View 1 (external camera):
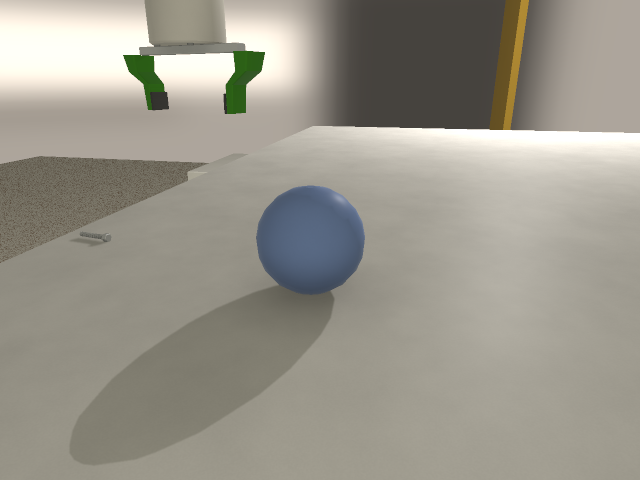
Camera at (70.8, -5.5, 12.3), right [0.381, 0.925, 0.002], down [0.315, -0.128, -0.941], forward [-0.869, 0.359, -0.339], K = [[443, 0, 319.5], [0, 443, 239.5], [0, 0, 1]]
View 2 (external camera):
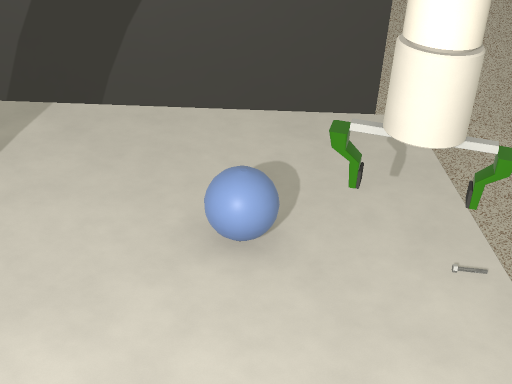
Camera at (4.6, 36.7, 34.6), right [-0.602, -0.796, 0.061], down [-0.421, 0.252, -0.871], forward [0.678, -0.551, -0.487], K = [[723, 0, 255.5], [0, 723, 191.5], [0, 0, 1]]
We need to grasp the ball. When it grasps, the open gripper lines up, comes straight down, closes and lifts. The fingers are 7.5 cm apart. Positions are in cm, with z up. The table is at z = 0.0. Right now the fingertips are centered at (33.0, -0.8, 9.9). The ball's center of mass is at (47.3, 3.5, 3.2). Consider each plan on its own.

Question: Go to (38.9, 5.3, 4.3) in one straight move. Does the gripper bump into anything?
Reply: No

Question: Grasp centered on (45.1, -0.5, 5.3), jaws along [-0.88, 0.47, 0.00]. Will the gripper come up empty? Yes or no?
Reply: Yes

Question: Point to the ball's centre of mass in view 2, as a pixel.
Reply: (241, 203)

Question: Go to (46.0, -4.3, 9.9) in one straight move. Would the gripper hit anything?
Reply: No
